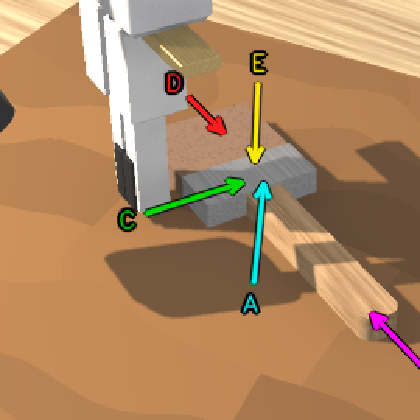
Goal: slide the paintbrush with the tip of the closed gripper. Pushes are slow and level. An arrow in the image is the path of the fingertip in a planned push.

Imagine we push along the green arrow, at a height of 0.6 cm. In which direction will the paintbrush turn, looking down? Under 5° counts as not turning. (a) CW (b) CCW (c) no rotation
a
